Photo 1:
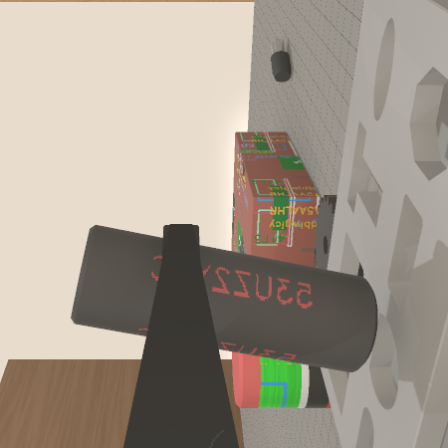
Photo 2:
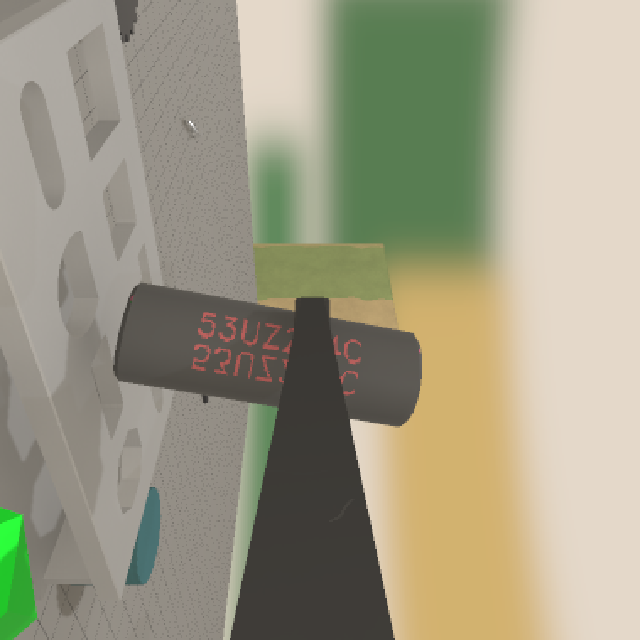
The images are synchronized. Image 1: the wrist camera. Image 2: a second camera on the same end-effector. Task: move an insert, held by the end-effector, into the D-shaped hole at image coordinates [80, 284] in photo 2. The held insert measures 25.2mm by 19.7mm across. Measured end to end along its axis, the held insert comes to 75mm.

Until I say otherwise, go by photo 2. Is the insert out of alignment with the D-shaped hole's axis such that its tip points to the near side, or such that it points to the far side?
near side

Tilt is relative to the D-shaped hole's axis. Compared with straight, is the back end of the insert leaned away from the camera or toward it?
Away from the camera

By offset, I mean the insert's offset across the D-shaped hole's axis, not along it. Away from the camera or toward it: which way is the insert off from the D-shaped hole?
away

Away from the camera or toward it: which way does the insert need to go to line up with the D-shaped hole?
toward

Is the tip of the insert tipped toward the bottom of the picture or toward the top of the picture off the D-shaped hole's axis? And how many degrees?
10° up

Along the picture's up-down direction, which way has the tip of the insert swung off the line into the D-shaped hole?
Upward

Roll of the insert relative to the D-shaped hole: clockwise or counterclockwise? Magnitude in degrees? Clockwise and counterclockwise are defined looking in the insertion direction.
3° clockwise
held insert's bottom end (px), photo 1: (357, 324)
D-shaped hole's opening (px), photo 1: (382, 360)
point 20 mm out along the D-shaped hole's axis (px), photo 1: (310, 360)
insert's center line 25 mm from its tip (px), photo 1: (267, 307)
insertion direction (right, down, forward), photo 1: [1.00, 0.00, 0.00]
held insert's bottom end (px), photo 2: (126, 330)
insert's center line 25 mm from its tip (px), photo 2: (224, 347)
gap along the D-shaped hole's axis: 8.9 mm
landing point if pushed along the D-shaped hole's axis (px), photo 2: (91, 330)
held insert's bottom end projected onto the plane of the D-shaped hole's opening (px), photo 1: (391, 324)

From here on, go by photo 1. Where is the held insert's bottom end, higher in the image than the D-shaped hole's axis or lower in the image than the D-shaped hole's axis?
higher

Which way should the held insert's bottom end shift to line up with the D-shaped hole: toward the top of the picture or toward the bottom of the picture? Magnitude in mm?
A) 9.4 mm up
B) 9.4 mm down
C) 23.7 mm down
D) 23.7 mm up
B

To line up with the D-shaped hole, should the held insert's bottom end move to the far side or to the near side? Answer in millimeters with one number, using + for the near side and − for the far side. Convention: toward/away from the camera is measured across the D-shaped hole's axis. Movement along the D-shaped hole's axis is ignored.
-10.4
